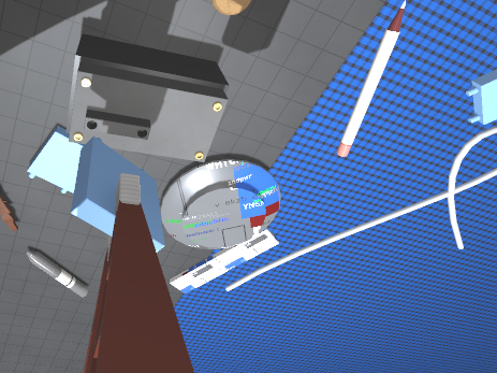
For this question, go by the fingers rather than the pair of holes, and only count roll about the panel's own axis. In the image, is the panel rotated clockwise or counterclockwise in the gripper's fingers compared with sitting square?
clockwise
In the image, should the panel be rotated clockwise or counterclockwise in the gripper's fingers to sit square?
counterclockwise
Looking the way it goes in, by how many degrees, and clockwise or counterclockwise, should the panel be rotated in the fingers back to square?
It should be rotated 31° counterclockwise back to square.
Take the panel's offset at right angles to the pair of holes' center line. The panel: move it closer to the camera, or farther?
Closer
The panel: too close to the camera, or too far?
Too far
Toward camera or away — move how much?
1 mm toward the camera.
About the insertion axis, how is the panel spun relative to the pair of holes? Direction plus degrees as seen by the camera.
CW 31°
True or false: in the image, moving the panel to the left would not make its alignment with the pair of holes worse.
True
